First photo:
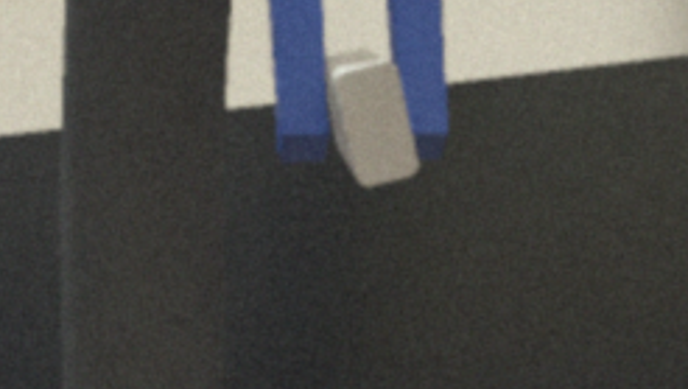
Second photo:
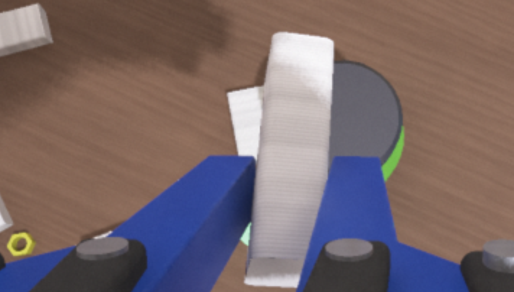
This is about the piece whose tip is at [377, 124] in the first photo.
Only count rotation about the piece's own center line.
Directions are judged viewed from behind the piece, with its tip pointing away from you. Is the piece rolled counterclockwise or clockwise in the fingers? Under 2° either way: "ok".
Clockwise
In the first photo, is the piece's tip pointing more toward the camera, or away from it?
Toward
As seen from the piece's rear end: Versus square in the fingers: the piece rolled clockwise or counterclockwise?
Clockwise
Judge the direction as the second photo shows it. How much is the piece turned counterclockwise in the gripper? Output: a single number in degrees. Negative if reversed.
-13
